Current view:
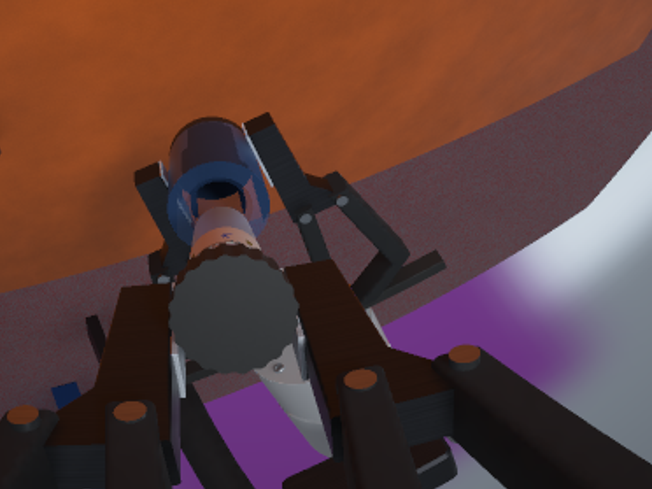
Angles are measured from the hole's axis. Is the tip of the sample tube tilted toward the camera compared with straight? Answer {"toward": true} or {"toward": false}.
{"toward": false}
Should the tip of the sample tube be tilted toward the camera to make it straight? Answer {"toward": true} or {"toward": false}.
{"toward": true}
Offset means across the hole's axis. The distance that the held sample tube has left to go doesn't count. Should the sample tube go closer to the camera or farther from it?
Closer
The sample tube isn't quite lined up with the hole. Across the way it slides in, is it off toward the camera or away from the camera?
away
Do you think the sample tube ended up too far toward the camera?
No
